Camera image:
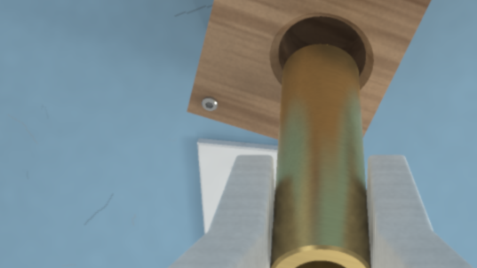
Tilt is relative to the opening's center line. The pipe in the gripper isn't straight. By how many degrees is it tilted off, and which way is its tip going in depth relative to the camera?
3°, tip toward the camera
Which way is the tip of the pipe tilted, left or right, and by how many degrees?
Left, 4 degrees
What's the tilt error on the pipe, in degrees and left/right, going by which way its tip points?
4° left
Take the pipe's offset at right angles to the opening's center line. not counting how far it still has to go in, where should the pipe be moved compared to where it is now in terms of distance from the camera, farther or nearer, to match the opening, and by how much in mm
nearer, 4 mm
